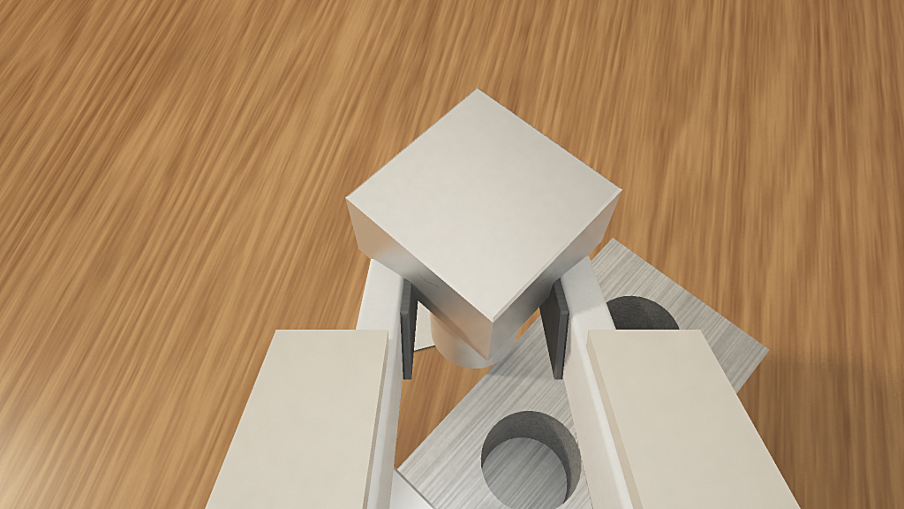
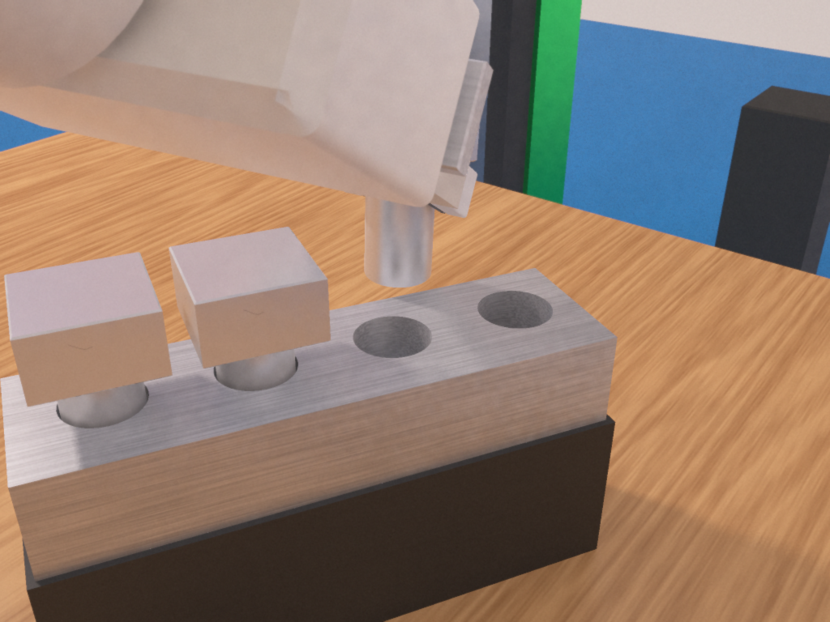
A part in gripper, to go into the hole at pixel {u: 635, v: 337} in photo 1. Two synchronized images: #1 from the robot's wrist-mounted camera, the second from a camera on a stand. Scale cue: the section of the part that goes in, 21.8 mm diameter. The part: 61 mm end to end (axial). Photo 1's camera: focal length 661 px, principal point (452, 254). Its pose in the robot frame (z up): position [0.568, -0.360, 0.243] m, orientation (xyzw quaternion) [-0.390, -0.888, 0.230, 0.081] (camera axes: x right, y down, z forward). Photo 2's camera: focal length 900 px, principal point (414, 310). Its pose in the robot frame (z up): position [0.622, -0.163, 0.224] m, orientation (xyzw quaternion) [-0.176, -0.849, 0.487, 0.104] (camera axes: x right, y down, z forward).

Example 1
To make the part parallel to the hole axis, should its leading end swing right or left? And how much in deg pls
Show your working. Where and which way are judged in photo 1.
Leading end at (473, 326)
50 mm back along its center line: (481, 225)
If it were straight, that would be at (472, 225)
The difference has a component of 9.0 px right
At about 5.35 px/mm, that's 9.0 / 5.35 = 1.7 mm
Its upper end leans asin(1.7 / 50) = 2° that way, so its leading end points left
Answer: right, 2°

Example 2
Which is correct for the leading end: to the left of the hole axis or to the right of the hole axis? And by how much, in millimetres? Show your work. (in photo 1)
Leading end at (473, 326), hole at (635, 337)
Gap along the axis ≈ 3.5 mm
Pushed straight in, it lands at (474, 332)
Its miss has a component of 156.9 px left
Scale that way ≈ 3.99 px/mm
Offset = 156.9 / 3.99 = 39.3 mm
Answer: left, 39.3 mm
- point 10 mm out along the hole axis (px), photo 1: (644, 322)
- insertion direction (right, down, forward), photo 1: [0.04, 0.47, 0.88]
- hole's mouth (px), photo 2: (515, 309)
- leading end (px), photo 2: (397, 271)
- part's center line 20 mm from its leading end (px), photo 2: (399, 215)
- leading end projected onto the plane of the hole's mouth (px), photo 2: (397, 280)

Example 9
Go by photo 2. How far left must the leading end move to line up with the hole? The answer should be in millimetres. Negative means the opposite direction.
-37.5

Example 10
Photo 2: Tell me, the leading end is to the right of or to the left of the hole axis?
left
